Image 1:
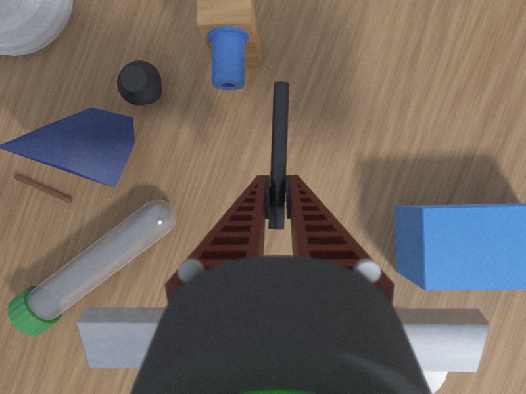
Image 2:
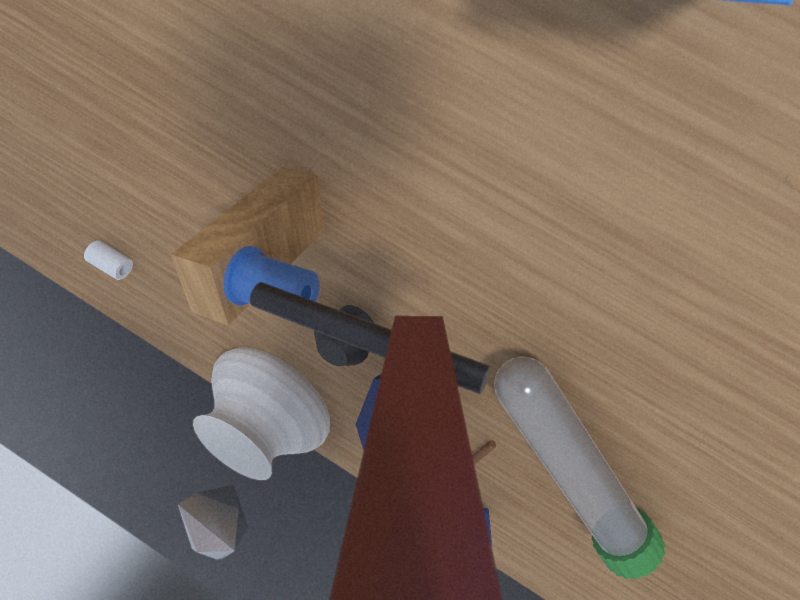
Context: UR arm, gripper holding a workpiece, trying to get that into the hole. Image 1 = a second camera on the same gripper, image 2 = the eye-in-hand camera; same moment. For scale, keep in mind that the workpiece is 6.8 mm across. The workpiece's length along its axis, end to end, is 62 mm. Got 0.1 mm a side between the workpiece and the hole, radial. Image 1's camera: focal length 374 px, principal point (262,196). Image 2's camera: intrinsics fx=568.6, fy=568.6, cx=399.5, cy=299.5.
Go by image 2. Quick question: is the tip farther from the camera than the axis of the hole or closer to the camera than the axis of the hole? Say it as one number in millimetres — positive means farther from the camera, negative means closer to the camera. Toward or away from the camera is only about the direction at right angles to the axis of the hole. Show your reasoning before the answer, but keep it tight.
Image 2: tip at (258,294), hole at (306,295)
Image 1: tip at (281,83), hole at (228,85)
Let g be the gap along the axis, d the offset away from image 2's camera, and s the offset downward in image 2
s ≈ 4.1 mm
In image 2 it looks -11.7 mm out along the axis: 0.87 g + 0.49 d - 0.01 s = -11.7
In image 1 it looks 22.7 mm across the axis (right is positive): -0.64 d - 0.77 s = 22.7
Solving: g = 9.4 mm, d = -40.4 mm
Final answer: -40.4
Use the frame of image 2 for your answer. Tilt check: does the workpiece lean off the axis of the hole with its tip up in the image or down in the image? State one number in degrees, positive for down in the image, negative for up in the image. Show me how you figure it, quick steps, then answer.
Tip at (258,294)
50 mm back along its center line: (435,361)
If it were straight, that would be at (435,354)
The difference has a component of 6.4 px down in the image
At about 4.36 px/mm, that's 6.4 / 4.36 = 1.5 mm
Its tail end leans asin(1.5 / 50) = 2° that way, so its tip points up in the image
Final answer: -2
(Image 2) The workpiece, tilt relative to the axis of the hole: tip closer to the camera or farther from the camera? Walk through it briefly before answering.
If it were straight, the workpiece would be seen about 56° from end-on
It's seen about 58° from end-on
Its tail end leans 58 - 56 = 2° farther from the camera, so its tip points closer to the camera
Final answer: closer
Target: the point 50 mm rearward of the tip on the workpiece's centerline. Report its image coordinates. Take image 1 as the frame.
(277,200)
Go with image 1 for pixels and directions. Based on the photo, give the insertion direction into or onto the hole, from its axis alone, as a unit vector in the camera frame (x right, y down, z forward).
[-0.01, -1.00, 0.01]
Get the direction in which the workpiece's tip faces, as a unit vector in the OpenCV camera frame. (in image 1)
[0.04, -1.00, 0.01]
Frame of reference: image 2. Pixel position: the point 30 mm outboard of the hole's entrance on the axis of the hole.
(386,322)
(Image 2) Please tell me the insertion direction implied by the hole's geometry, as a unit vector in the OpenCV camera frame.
[-0.90, -0.28, 0.34]
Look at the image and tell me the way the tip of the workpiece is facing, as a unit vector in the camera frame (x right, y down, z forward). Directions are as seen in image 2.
[-0.90, -0.31, 0.31]
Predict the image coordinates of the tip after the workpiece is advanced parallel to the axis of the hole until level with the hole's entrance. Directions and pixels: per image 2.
(229,285)
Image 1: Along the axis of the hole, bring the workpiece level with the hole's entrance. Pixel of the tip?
(281,62)
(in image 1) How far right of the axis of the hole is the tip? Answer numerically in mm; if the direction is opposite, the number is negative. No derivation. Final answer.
24.8
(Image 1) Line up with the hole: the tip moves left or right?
left
